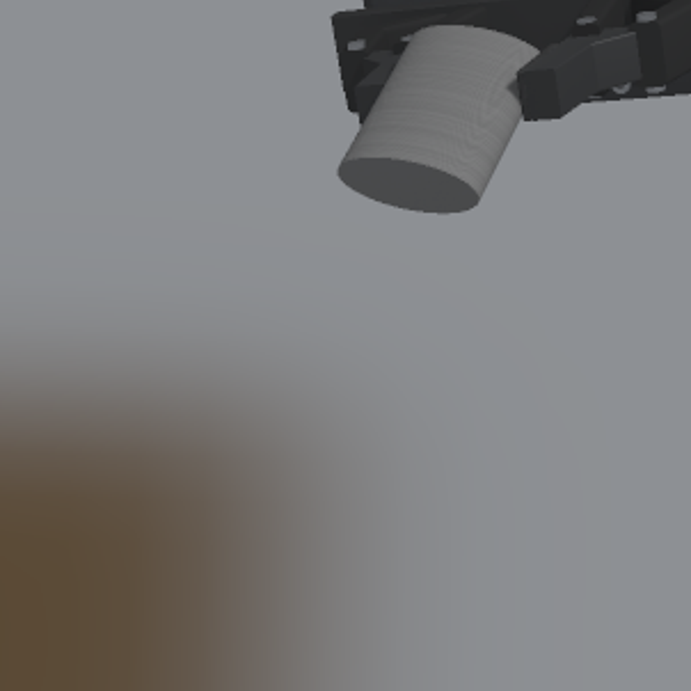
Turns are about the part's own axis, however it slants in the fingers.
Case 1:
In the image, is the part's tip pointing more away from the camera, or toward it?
Toward
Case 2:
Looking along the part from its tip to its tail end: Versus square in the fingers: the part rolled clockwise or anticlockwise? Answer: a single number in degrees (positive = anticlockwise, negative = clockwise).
-18
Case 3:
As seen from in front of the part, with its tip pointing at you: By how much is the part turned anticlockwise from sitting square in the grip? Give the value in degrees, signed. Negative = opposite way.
-18
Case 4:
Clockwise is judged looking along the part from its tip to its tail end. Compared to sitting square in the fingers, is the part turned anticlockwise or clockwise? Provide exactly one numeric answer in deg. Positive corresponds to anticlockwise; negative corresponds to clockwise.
-18
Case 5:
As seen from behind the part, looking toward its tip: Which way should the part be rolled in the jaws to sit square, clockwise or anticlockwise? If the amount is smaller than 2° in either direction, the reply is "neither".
Clockwise
